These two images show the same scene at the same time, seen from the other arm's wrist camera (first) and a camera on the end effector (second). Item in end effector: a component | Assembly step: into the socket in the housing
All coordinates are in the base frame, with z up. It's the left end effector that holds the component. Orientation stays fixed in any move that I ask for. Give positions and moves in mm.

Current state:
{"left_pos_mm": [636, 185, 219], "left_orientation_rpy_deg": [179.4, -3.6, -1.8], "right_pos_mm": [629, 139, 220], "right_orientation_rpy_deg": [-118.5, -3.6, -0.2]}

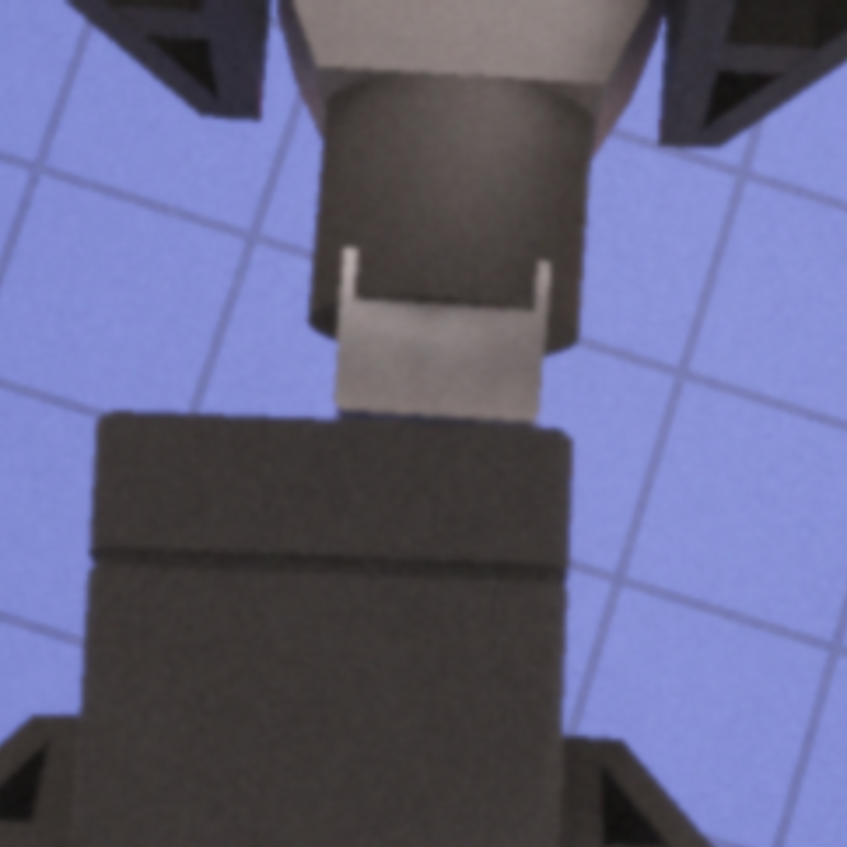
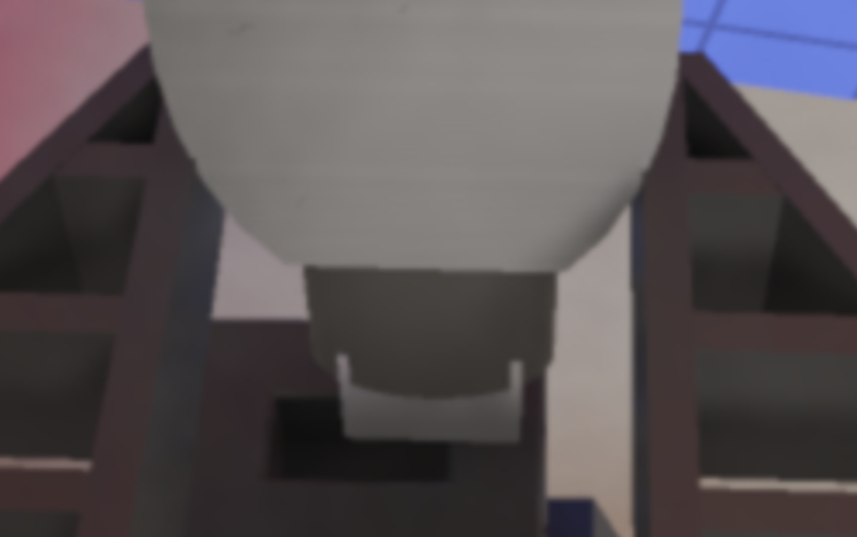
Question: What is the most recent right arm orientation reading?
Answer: [-118.5, -3.6, -0.2]
